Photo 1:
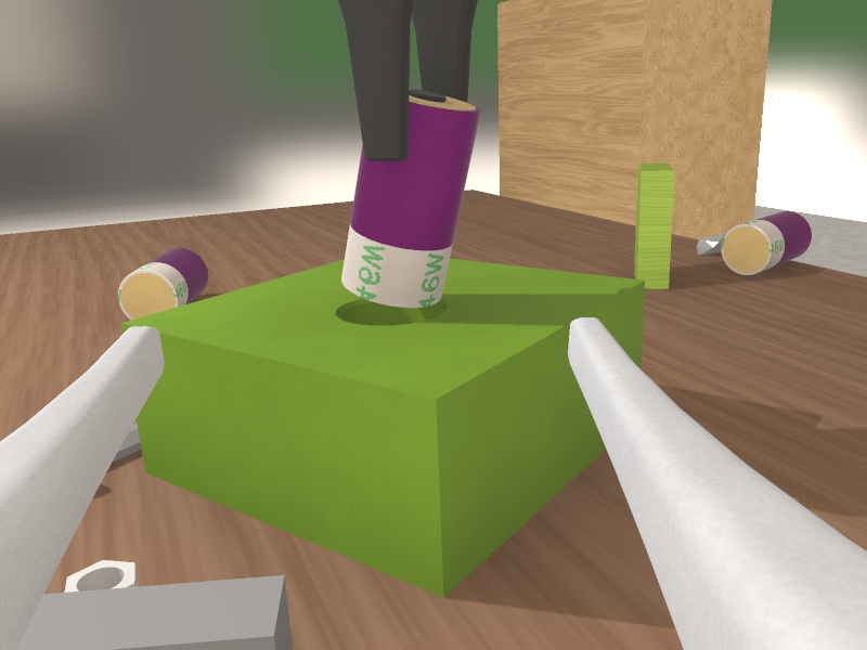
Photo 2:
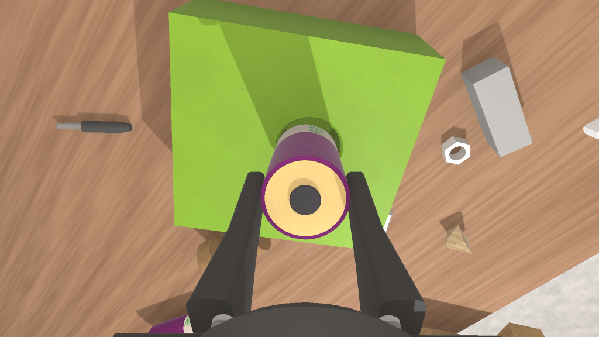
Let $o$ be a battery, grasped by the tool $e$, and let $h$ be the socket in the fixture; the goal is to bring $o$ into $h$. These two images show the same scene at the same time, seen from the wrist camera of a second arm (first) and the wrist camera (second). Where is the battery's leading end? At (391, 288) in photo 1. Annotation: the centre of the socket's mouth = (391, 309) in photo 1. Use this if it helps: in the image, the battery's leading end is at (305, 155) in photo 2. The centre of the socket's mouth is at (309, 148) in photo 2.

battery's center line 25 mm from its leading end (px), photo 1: (405, 214)
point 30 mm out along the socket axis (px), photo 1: (386, 217)
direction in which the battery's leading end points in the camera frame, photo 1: [-0.19, 0.90, 0.39]
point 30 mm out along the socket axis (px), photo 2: (309, 179)
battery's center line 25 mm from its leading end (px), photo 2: (305, 169)
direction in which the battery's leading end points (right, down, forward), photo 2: [0.02, -0.30, 0.95]
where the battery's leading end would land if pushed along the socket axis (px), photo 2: (305, 149)
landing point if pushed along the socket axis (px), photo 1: (392, 307)
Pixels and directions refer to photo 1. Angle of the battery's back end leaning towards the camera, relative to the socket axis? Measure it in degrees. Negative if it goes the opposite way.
7
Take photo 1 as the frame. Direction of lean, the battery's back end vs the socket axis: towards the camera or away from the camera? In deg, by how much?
7° towards
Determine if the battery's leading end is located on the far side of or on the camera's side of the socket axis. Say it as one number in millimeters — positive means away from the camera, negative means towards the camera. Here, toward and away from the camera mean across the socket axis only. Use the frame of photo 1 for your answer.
2
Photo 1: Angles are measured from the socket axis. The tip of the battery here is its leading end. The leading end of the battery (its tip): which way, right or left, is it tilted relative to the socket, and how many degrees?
Left, 13°
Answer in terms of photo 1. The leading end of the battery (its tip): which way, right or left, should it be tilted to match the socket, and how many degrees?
Right, 13°
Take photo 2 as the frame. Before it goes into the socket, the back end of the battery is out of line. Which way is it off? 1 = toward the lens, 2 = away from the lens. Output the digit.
1
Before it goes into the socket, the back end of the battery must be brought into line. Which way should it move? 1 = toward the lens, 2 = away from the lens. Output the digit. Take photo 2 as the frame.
2
